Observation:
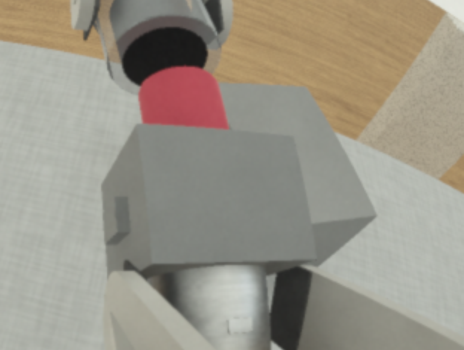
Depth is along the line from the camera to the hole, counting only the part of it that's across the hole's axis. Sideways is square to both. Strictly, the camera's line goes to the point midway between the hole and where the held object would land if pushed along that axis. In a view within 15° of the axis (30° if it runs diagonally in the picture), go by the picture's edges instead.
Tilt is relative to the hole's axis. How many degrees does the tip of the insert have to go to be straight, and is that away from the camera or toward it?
8°, away from the camera

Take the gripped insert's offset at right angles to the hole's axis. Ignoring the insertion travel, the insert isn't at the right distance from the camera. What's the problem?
It's too far from the camera.

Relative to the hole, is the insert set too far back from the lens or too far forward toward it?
Too far back from the lens, 3.8 mm.

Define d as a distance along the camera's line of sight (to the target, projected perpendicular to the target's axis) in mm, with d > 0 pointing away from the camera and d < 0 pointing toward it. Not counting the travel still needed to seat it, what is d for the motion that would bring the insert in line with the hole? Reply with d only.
-3.8

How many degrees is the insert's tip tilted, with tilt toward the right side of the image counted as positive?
5°

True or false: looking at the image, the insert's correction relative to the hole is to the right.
False

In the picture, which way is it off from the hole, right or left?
right
